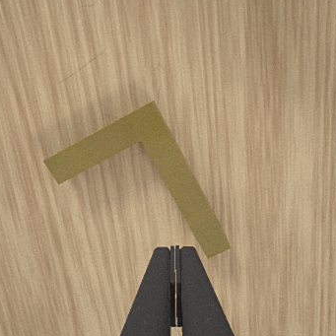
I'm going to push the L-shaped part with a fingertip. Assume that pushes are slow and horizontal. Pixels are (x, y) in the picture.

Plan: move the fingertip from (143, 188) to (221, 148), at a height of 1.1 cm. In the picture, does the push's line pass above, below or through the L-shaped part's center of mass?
Below it

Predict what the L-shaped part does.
It slides, and turns counterclockwise by about 20° (seen from above).
